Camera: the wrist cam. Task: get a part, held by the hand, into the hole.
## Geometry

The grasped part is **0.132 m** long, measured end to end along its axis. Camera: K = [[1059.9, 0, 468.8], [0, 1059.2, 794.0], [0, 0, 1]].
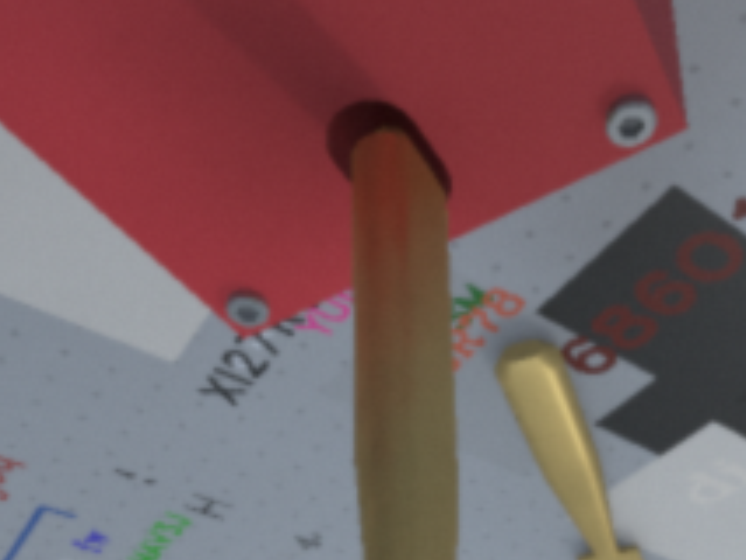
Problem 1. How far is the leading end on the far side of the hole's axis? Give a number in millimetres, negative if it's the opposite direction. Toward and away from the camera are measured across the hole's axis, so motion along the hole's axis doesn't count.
-1.3
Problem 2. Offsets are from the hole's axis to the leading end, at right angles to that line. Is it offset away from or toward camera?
Toward
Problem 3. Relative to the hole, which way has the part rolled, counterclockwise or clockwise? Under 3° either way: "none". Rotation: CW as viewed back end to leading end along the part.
none
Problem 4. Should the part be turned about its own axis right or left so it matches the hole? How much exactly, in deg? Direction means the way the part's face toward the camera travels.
0°
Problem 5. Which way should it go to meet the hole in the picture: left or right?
Left
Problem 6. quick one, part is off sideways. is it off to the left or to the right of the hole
to the right
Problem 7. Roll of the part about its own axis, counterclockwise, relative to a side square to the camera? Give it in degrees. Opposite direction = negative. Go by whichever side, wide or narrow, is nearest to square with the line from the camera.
32
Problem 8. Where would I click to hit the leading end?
(399, 157)
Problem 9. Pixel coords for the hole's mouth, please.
(390, 165)
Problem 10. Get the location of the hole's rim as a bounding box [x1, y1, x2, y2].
[325, 99, 452, 222]
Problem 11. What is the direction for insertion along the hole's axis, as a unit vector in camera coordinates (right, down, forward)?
[-0.04, -0.96, 0.28]
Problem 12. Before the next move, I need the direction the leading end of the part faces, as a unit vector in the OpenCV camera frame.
[-0.04, -0.96, 0.29]
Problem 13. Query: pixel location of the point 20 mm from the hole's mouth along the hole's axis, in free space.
(392, 294)
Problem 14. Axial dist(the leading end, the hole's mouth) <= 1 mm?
Yes
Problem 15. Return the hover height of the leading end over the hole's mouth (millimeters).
0.2 mm
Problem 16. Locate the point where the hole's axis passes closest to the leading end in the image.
(390, 166)
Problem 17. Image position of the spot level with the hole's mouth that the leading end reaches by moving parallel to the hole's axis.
(399, 156)
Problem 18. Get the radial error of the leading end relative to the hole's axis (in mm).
1.8 mm
